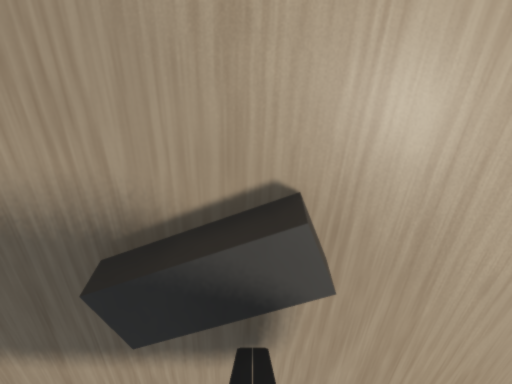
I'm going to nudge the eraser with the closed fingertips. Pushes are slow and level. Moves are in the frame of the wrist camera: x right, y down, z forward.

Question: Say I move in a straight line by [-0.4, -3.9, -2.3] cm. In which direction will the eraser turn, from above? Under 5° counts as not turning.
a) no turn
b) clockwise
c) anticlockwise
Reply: c

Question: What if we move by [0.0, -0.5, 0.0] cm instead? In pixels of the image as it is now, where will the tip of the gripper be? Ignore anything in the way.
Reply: [252, 337]
